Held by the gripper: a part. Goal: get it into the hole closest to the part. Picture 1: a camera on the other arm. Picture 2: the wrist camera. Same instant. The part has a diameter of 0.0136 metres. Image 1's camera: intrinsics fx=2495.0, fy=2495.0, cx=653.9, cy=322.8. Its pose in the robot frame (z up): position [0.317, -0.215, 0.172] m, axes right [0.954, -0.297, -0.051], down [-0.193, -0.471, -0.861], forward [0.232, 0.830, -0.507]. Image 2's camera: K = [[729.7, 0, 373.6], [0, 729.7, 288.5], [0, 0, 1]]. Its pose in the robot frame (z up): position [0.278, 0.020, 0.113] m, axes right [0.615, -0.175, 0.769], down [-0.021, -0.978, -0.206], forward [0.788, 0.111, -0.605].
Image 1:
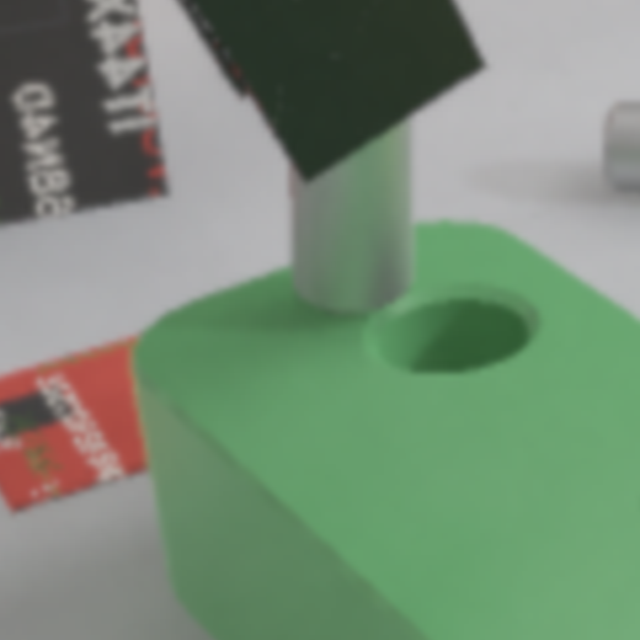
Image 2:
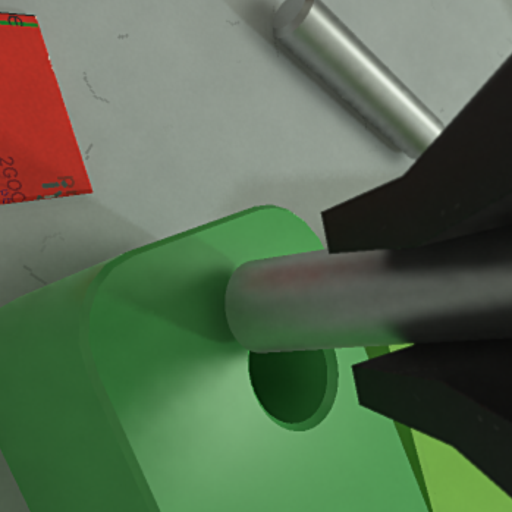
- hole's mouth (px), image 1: (451,327)
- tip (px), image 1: (352,287)
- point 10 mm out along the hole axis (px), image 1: (443,249)
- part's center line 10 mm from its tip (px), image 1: (351,214)
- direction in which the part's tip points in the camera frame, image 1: [-0.06, 0.81, 0.58]
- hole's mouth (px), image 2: (296,367)
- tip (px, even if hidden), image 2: (251,307)
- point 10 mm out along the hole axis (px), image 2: (343,358)
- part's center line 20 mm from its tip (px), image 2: (362,295)
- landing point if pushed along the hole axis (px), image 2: (242,309)
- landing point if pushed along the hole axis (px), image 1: (354,302)
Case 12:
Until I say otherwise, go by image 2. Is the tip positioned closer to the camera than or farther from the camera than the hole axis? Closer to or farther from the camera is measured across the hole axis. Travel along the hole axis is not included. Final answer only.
closer
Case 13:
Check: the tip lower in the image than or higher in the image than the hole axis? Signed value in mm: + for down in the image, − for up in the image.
-11
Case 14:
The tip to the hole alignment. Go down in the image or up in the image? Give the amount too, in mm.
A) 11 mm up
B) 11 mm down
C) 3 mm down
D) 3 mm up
B
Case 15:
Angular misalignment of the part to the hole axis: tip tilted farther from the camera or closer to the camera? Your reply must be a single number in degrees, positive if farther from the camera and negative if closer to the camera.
-4
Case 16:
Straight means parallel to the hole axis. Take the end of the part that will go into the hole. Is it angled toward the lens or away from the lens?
Toward the lens
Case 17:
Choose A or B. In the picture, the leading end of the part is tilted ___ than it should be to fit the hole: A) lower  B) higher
B
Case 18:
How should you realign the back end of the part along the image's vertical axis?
Tilt it up
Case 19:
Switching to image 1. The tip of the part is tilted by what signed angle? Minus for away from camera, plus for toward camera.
-6°
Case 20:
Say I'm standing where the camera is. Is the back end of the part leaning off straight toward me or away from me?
Toward
